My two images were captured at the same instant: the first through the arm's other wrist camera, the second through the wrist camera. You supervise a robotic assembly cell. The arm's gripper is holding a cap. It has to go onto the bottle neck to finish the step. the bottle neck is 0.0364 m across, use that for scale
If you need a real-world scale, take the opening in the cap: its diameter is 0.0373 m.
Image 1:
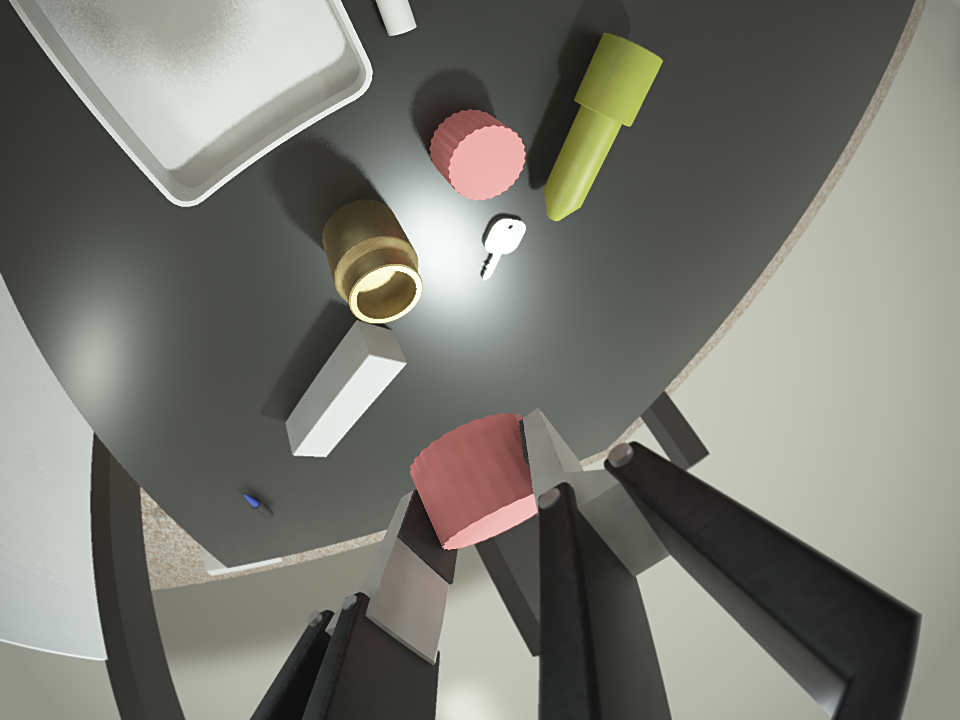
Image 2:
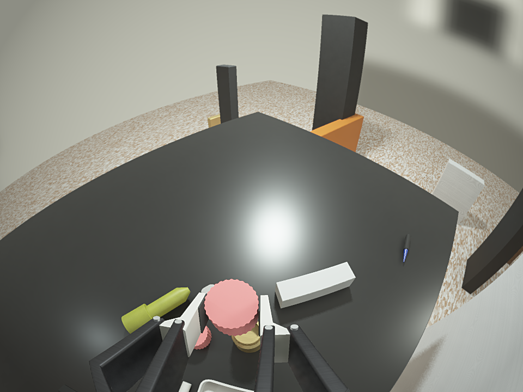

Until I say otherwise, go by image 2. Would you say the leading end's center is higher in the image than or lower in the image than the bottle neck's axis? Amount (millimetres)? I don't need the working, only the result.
5.1 mm lower
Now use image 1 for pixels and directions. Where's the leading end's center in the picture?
(469, 450)
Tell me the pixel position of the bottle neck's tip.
(386, 296)
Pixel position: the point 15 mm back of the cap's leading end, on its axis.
(488, 488)
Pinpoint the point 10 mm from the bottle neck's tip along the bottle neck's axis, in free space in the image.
(393, 310)
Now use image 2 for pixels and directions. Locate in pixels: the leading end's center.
(234, 313)
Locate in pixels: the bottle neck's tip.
(247, 330)
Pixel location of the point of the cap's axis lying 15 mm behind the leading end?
(232, 307)
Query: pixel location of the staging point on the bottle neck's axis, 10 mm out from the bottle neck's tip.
(246, 328)
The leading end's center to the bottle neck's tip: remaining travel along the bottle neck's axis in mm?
87.9 mm
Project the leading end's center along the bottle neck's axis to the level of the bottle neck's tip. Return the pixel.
(242, 334)
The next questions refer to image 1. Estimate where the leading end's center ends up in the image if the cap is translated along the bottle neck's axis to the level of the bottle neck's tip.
(389, 283)
